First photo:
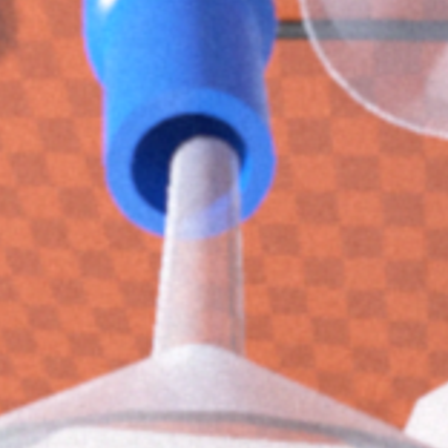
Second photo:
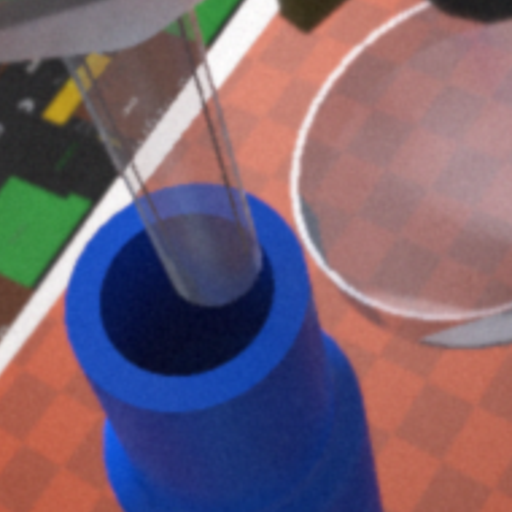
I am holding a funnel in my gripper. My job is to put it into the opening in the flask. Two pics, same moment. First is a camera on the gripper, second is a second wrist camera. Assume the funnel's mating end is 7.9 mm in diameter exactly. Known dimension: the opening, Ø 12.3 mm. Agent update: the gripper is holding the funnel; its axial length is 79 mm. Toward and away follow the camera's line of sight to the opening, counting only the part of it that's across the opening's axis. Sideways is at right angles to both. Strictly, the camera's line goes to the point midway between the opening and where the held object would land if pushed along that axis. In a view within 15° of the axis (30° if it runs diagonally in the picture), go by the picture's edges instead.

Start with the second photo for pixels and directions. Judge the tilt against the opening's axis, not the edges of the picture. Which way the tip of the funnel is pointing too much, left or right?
It points too much to the right.
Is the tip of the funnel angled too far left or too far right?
Too far right
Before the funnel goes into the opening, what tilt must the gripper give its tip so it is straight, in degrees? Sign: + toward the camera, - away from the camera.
-4°
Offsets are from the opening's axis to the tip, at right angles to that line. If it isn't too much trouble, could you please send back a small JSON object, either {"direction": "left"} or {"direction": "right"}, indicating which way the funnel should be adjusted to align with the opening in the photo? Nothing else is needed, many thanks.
{"direction": "left"}
